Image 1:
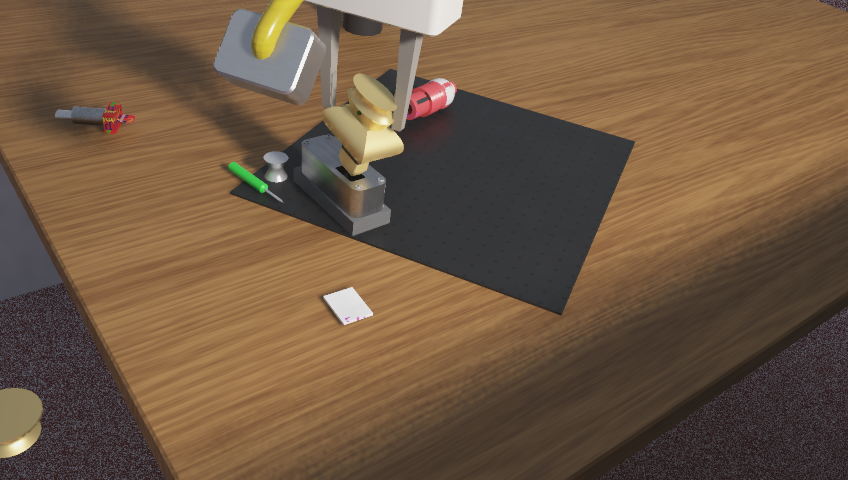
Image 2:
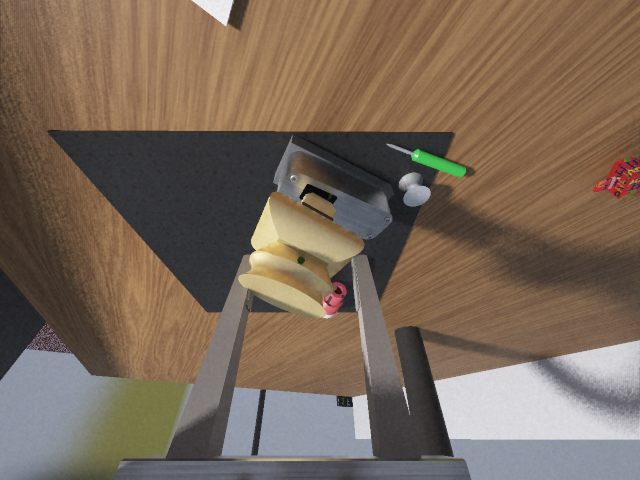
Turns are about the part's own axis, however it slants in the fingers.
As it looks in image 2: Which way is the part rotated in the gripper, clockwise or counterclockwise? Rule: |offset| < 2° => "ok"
Clockwise

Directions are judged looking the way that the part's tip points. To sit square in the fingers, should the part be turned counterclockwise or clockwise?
Counterclockwise

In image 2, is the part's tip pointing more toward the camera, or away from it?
Away

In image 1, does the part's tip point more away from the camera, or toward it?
Away

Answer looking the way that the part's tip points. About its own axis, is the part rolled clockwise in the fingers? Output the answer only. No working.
Yes
